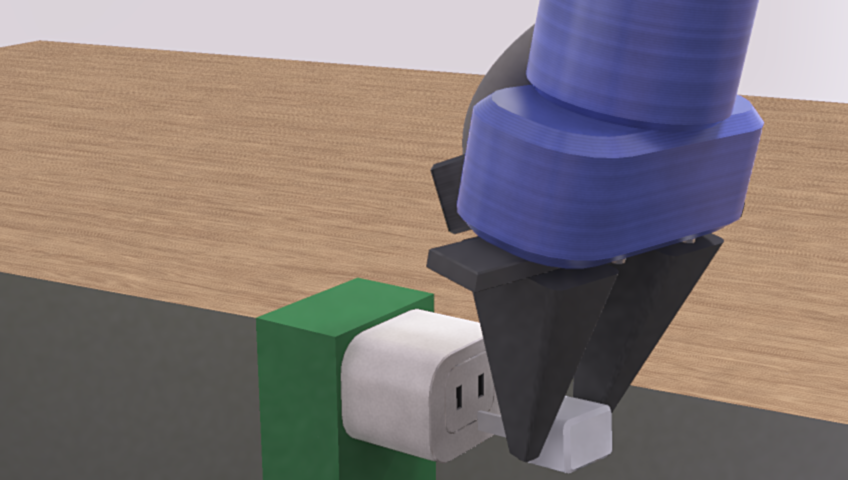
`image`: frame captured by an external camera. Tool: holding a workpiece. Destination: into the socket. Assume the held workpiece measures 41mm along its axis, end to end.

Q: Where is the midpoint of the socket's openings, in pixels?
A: (470, 391)
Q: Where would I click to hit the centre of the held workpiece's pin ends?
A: (491, 415)
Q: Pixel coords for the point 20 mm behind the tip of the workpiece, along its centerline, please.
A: (538, 426)
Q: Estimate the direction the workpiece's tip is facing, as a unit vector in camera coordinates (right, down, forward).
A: [-0.71, -0.10, 0.69]
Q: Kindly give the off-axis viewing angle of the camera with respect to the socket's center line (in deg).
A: 59
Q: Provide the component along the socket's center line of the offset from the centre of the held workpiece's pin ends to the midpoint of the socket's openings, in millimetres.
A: 8.4
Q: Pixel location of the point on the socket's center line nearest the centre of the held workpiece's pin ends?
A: (491, 397)
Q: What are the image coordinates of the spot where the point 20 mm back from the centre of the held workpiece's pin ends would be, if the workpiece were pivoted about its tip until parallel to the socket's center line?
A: (544, 428)
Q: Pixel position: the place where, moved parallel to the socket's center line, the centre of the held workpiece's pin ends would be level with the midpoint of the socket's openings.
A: (470, 409)
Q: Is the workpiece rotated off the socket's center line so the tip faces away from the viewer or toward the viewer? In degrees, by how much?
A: 10° away
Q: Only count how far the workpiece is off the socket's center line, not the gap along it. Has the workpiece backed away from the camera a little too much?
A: Yes
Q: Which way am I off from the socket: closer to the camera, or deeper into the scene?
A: Deeper into the scene.
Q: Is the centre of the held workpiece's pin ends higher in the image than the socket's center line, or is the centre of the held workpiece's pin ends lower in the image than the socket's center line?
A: lower
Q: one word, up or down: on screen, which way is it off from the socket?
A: down
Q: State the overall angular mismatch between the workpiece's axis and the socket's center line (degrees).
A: 10
